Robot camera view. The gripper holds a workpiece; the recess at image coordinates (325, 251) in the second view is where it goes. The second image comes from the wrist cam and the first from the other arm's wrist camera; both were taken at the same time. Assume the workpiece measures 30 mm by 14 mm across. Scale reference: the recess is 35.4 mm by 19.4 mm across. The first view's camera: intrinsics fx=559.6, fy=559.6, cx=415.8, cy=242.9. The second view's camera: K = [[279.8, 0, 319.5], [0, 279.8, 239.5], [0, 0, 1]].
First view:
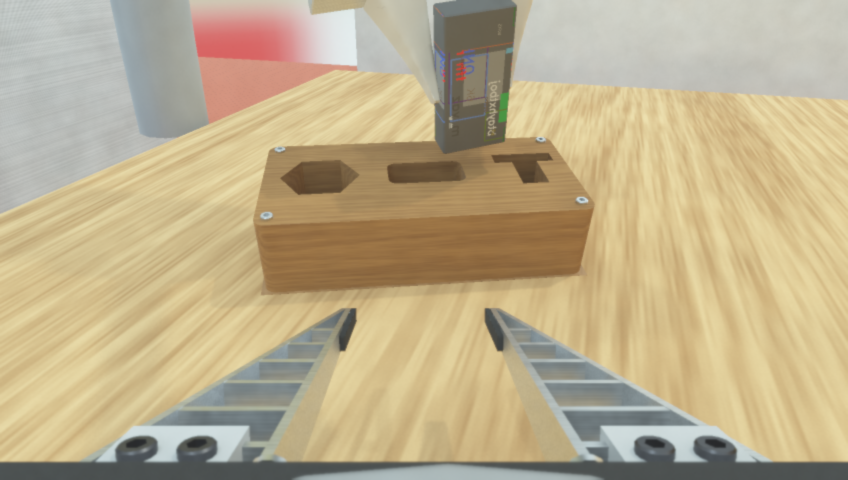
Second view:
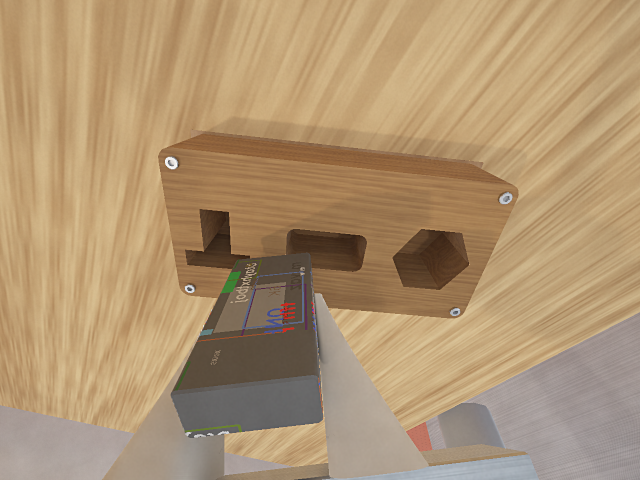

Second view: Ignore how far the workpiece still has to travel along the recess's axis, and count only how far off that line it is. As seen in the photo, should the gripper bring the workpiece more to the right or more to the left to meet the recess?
It should bring it more to the right.
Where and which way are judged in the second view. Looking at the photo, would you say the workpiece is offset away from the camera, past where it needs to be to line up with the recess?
Yes
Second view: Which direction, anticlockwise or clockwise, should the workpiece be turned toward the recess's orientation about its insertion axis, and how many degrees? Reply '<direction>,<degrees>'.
clockwise,11
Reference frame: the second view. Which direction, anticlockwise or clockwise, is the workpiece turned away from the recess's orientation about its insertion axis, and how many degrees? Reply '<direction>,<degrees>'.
anticlockwise,11
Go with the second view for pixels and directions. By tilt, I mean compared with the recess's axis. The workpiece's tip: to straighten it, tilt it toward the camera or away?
Toward, by 7°.
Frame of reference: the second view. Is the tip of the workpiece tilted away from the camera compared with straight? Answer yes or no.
yes
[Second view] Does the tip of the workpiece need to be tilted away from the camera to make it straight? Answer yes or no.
no
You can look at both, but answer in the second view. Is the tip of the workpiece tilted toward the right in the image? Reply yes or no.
no
